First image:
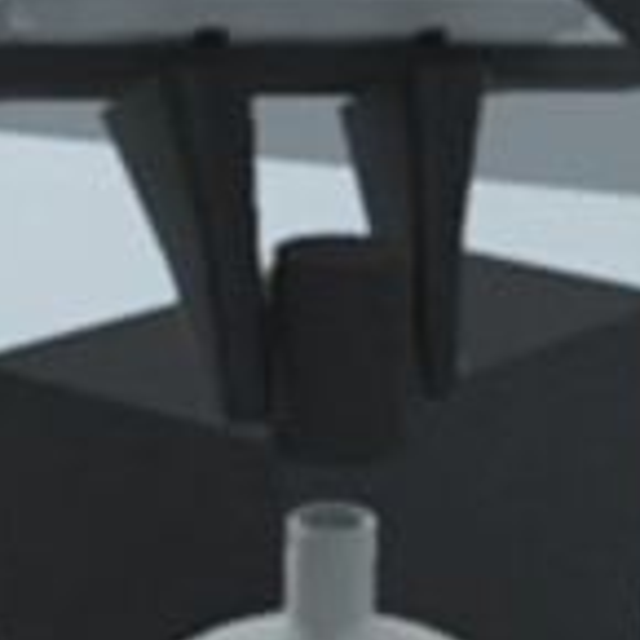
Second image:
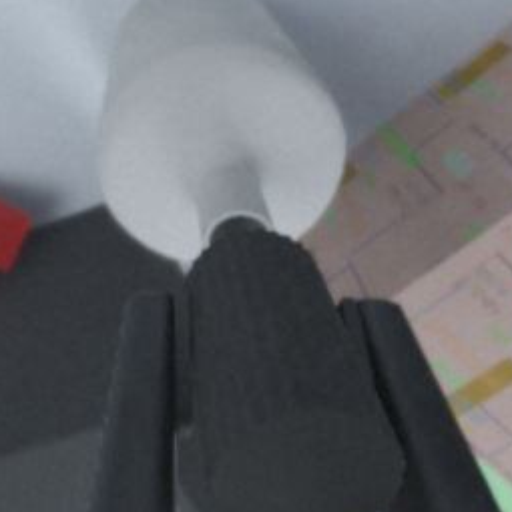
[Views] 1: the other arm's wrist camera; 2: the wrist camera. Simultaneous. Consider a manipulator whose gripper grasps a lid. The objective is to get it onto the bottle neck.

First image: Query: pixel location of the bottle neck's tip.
[332, 519]
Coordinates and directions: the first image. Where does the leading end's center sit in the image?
[339, 443]
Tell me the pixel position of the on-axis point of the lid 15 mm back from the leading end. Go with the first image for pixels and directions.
[341, 340]
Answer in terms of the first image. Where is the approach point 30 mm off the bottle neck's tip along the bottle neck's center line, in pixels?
[341, 314]
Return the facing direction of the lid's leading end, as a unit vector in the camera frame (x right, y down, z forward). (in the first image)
[-0.05, 0.97, 0.24]
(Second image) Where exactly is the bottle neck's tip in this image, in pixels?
[239, 241]
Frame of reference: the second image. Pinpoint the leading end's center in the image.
[251, 286]
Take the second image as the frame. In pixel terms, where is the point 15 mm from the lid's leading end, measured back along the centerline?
[275, 372]
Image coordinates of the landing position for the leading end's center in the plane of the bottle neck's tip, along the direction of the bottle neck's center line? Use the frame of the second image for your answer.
[239, 237]
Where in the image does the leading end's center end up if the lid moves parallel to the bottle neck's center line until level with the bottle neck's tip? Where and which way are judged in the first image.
[335, 521]
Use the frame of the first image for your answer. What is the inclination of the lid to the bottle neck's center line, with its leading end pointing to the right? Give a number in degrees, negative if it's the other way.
+1
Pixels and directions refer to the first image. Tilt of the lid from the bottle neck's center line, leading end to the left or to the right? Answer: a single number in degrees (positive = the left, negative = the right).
-1
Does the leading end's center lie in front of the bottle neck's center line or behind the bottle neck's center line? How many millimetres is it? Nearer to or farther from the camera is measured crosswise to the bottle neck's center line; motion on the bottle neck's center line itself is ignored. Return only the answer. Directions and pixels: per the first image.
0.7 mm in front
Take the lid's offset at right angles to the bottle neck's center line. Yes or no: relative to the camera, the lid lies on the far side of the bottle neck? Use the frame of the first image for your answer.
No
